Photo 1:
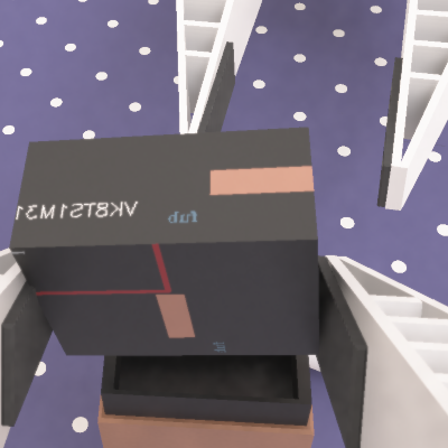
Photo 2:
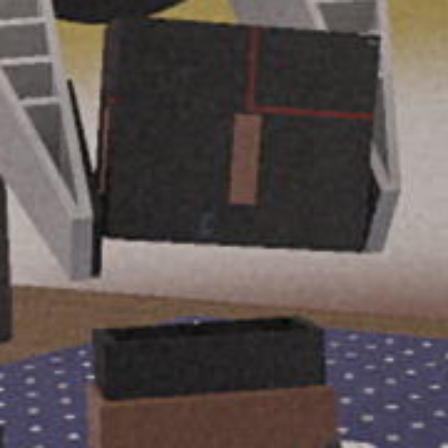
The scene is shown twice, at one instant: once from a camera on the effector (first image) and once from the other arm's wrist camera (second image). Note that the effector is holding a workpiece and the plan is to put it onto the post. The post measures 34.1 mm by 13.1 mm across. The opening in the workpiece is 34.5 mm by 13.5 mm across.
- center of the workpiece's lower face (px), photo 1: [190, 304]
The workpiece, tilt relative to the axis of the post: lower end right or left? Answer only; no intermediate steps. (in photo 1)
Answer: right
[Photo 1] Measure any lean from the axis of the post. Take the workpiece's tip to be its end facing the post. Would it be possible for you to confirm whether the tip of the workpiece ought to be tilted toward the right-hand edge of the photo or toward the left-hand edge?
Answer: It ought to be tilted toward the left-hand edge.
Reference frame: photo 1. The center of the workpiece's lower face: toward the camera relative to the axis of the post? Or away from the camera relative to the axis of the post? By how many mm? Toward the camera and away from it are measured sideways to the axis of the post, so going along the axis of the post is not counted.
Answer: 2.9 mm away
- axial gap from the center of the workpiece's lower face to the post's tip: 13.7 mm
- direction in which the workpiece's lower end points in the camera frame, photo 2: [-0.06, 1.00, 0.08]
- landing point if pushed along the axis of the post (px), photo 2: [225, 330]
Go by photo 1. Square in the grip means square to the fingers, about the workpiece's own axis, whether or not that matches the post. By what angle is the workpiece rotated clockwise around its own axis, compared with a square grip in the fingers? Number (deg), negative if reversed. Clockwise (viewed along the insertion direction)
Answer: 0
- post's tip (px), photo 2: [205, 328]
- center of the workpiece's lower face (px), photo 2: [222, 242]
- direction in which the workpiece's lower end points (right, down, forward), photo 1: [0.19, 0.64, 0.74]
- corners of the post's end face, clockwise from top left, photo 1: [107, 321], [306, 329], [312, 404], [100, 393]
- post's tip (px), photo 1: [205, 361]
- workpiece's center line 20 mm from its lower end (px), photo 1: [173, 236]
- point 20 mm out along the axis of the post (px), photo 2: [201, 201]
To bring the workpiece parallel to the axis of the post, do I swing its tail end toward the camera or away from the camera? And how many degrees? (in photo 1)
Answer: 1 degree away
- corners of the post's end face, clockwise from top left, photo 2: [91, 328], [298, 315], [324, 328], [103, 343]
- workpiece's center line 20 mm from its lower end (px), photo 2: [231, 111]
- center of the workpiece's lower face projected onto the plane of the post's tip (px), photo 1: [191, 344]
